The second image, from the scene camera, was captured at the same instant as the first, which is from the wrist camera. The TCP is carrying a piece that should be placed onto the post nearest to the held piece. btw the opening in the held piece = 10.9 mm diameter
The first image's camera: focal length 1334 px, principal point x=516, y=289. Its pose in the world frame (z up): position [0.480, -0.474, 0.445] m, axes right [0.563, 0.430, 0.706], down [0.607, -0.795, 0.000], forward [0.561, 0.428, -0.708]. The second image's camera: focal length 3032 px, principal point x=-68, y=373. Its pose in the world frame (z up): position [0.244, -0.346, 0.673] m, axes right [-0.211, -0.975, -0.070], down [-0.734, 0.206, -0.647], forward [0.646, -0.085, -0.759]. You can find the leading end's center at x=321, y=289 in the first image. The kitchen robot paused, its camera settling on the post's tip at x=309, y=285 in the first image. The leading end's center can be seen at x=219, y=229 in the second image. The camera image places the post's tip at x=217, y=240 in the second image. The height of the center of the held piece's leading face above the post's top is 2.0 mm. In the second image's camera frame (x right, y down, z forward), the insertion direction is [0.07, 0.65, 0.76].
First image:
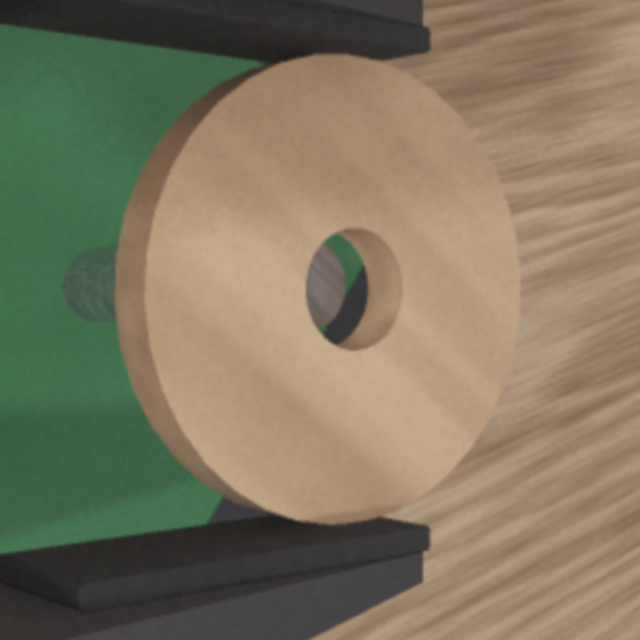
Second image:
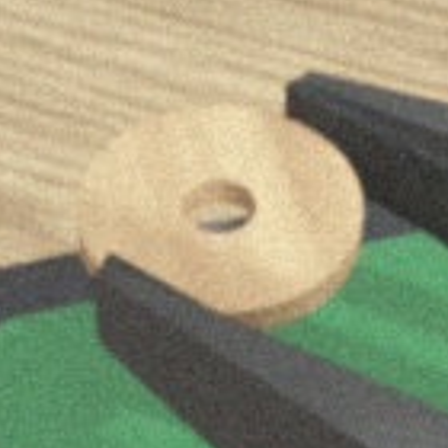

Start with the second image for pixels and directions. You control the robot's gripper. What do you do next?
It's lined up and straight, so push it straight on.
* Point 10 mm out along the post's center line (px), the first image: x=377, y=285
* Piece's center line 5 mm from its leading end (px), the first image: x=355, y=289
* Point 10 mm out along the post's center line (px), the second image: x=217, y=193
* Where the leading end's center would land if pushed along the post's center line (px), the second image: x=219, y=239
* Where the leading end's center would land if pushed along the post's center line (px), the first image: x=308, y=289
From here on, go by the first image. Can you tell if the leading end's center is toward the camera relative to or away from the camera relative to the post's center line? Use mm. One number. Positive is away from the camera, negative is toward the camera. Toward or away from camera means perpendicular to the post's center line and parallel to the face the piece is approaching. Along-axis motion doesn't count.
-0.1
